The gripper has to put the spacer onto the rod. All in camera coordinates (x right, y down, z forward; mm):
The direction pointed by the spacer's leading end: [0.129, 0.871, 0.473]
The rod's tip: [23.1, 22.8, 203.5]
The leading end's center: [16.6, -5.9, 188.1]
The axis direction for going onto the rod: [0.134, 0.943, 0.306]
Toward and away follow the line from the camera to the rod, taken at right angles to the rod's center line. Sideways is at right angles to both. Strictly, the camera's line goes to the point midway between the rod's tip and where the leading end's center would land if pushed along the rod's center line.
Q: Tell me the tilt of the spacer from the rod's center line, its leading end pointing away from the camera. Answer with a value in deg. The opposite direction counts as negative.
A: 10
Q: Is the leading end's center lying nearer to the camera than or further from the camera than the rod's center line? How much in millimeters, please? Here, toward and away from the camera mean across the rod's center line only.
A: Nearer, 5.9 mm
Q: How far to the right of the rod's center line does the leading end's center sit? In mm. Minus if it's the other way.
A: -1.8
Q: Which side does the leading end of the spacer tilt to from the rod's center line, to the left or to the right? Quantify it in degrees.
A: Left, 1°
